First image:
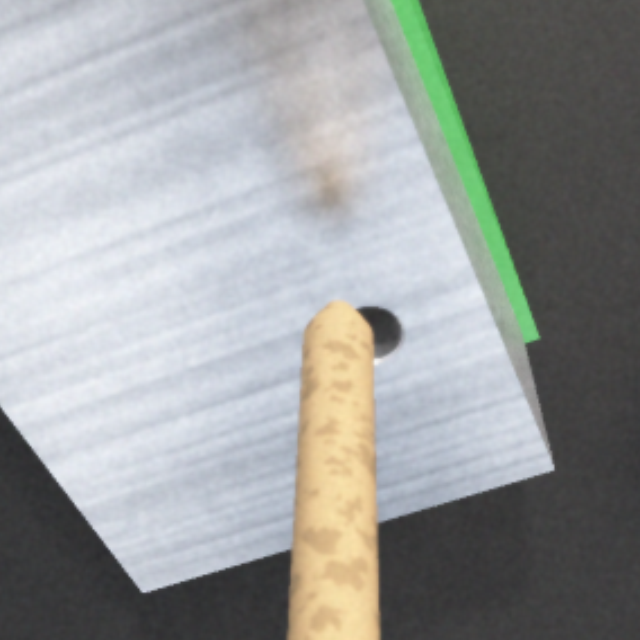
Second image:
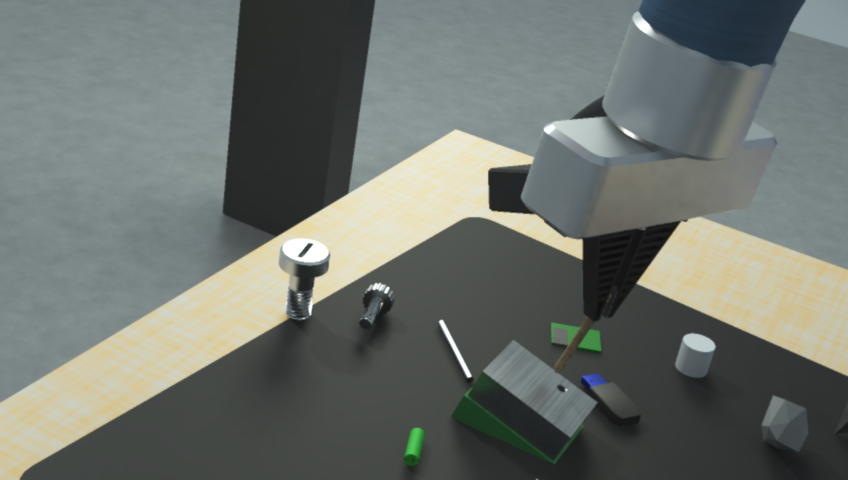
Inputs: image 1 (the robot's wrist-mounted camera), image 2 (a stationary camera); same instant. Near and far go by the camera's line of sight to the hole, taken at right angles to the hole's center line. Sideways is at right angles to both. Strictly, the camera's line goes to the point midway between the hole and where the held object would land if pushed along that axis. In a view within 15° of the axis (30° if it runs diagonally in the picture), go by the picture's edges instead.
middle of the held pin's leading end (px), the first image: (338,313)
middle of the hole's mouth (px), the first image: (368,336)
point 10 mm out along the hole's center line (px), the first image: (375,418)
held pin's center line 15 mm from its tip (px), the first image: (336,455)
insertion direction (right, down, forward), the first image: [-0.01, -0.62, 0.79]
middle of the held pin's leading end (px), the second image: (556,371)
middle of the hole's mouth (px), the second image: (561,388)
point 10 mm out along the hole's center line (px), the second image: (570,376)
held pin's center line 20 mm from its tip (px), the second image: (572,347)
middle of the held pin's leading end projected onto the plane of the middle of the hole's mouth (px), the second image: (550,379)
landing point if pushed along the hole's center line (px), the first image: (335,261)

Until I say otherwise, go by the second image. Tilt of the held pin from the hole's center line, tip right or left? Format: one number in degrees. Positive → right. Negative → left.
+1

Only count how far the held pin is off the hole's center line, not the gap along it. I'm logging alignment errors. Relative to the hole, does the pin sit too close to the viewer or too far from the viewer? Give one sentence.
It sits too far from the viewer.

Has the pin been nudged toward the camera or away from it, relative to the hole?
Away from it

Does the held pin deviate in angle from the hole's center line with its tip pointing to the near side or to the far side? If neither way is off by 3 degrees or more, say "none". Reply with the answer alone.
none

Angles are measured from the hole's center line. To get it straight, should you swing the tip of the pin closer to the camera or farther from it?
closer

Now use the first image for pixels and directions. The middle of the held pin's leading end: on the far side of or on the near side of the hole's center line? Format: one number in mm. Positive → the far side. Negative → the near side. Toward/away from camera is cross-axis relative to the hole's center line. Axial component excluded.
-7.4

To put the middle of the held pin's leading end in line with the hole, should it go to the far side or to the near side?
far side
